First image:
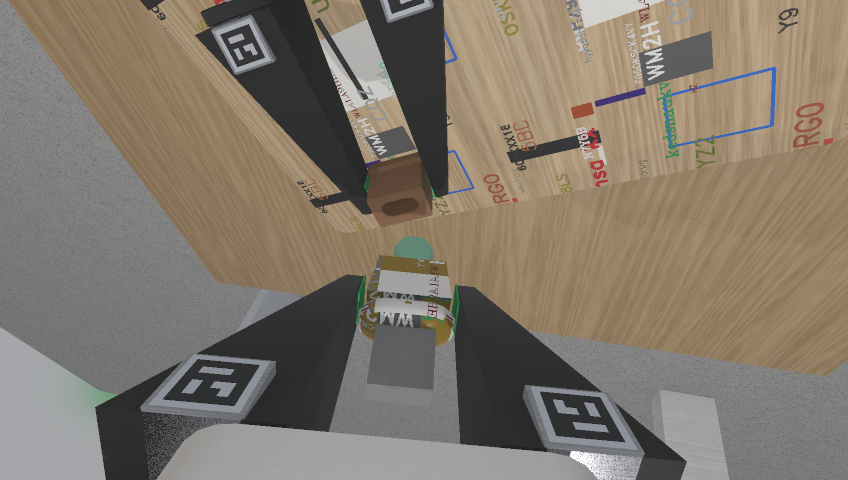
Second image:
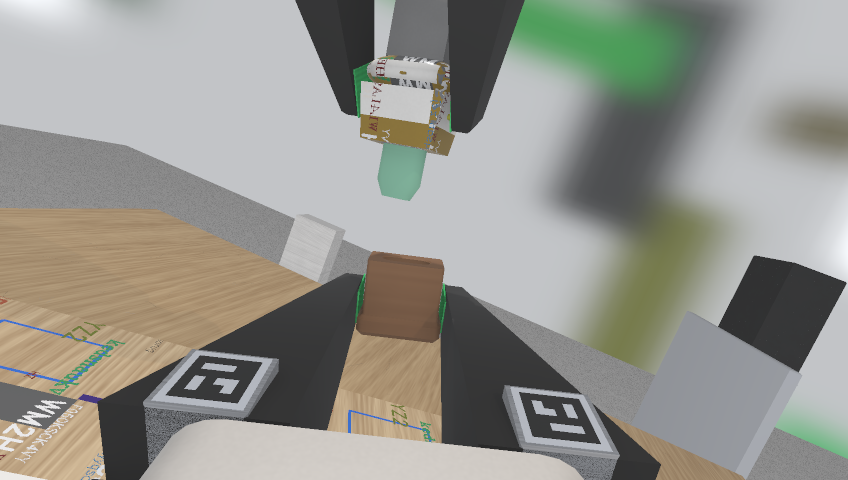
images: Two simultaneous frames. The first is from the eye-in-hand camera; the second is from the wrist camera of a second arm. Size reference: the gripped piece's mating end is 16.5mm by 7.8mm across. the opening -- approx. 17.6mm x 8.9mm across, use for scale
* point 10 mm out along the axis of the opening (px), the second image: [410, 232]
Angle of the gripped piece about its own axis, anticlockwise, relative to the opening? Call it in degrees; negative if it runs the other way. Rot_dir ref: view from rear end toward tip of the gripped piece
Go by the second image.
-23
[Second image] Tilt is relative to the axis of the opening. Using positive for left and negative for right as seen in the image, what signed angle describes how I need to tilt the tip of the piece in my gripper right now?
-4°
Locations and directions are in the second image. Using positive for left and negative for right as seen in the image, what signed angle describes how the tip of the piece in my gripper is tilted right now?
4°
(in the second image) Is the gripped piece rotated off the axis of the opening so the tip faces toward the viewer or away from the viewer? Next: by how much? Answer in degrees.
0°
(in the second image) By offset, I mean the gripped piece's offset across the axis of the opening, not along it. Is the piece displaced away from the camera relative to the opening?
Yes
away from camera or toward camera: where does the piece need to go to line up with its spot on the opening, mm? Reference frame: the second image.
toward camera, 2.0 mm
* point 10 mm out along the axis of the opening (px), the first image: [399, 222]
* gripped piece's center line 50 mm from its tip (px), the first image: [404, 343]
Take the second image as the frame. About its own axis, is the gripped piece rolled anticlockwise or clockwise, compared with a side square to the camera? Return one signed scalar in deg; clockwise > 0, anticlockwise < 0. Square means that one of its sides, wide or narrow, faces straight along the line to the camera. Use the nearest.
25
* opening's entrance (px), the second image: [406, 259]
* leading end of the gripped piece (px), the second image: [395, 197]
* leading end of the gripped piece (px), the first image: [414, 240]
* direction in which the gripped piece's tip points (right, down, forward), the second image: [-0.19, 0.97, 0.14]
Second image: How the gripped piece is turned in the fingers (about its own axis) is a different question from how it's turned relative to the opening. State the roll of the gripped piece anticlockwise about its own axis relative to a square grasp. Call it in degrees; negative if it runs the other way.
0
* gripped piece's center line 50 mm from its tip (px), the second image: [422, 56]
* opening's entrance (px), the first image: [400, 207]
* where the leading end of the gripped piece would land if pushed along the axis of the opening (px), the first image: [415, 207]
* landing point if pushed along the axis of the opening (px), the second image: [388, 256]
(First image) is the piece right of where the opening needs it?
yes
